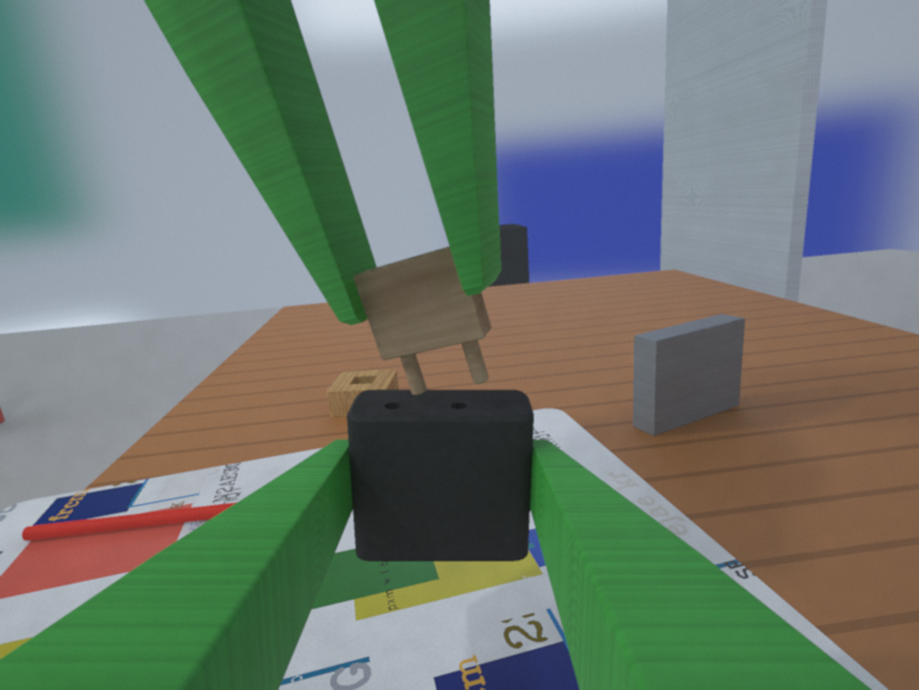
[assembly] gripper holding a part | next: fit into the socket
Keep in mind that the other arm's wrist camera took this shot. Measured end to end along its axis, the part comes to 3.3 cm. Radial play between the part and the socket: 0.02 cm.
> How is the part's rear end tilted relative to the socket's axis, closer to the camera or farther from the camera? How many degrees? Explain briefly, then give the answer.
If it were straight, the part would be seen about 69° from end-on
It's seen about 73° from end-on
Its rear end leans 73 - 69 = 4° farther from the camera, so its tip points closer to the camera
Answer: 4° farther
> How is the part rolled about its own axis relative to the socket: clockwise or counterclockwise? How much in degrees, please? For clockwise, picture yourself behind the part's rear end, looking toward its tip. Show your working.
Across its tip, its midline runs from (413, 394) to (489, 380)
Matched to the socket, that would run from (410, 398) to (490, 376)
So it's rolled about 17° clockwise
Answer: 17° clockwise
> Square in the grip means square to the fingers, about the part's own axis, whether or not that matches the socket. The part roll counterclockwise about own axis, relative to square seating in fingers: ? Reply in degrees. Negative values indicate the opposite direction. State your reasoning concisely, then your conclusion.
Across its tip, its midline runs from (413, 394) to (489, 380)
Square in the fingers, that would run from (413, 394) to (489, 380)
So it's rolled about 0°
Answer: 0
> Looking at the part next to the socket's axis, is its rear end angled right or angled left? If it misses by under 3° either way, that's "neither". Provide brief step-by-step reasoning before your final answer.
Tip at (450, 387)
30 mm back along its center line: (413, 271)
If it were straight, that would be at (449, 266)
The difference has a component of 36.6 px left
At about 4.28 px/mm, that's 36.6 / 4.28 = 8.6 mm
Its rear end leans asin(8.6 / 30) = 17° that way, so its tip points right
Answer: left
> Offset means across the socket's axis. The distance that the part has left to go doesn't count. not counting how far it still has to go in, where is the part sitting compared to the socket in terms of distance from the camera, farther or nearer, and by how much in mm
nearer, 1.8 mm
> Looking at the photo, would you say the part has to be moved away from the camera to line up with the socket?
Yes
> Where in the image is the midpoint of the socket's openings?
(425, 405)
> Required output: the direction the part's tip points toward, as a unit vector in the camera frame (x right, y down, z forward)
[0.29, 0.93, 0.22]
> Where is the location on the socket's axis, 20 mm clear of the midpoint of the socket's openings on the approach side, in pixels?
(424, 329)
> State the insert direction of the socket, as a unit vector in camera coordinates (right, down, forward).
[0.00, 0.96, 0.28]
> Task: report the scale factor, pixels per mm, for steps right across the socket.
4.0
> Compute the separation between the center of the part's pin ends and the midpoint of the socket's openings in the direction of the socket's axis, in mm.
5.5
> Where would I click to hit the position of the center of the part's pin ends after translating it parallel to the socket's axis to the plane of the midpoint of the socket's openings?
(450, 408)
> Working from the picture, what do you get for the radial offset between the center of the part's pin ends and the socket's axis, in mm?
6.5
